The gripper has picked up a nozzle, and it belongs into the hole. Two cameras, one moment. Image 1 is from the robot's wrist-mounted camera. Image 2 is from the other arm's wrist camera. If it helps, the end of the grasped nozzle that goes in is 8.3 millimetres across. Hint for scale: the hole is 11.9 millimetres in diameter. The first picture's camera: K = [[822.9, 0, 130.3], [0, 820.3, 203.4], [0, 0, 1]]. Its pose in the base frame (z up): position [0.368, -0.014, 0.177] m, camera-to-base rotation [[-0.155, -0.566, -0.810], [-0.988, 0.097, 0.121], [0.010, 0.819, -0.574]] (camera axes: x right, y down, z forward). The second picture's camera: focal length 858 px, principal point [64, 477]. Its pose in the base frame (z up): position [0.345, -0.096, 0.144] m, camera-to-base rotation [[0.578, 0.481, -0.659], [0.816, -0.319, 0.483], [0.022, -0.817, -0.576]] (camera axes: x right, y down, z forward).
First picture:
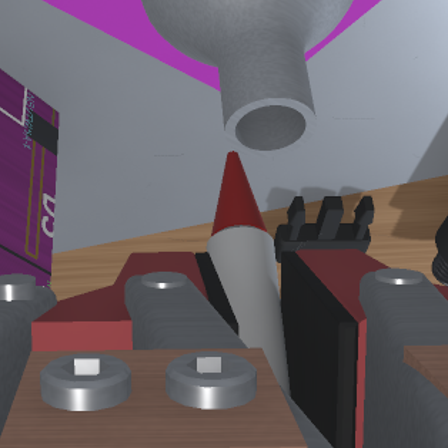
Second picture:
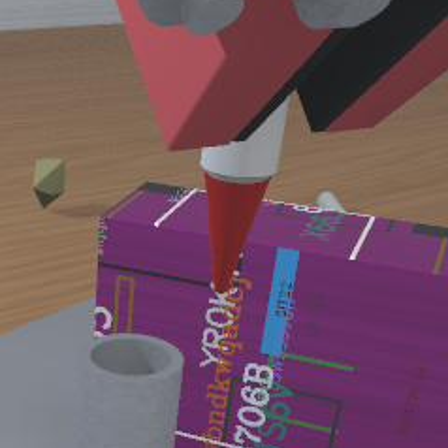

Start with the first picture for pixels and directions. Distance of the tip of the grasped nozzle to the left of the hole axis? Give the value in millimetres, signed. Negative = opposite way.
6
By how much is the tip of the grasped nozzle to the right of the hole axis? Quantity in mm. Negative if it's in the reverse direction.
-6
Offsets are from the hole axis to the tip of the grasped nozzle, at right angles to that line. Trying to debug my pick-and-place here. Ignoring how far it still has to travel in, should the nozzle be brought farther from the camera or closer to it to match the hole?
Farther
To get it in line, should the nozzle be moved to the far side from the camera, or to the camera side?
To the far side from the camera, 10 mm.
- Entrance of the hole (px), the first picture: [270, 128]
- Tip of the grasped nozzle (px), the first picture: [232, 154]
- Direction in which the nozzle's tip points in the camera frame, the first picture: [0.01, -0.82, 0.57]
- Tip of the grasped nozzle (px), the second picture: [219, 291]
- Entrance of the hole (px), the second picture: [130, 356]
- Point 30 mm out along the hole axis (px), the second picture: [146, 144]
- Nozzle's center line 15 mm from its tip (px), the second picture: [236, 178]
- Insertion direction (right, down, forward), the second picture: [-0.02, 0.82, 0.58]
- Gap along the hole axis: 12 mm
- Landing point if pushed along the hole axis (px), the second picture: [209, 370]
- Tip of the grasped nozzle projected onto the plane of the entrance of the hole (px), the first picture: [226, 95]
